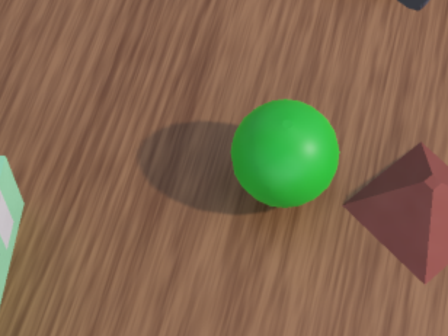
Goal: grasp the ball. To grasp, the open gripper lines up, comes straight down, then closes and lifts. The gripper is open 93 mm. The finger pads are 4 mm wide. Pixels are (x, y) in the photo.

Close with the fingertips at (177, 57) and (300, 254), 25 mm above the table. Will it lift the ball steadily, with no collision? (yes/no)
no
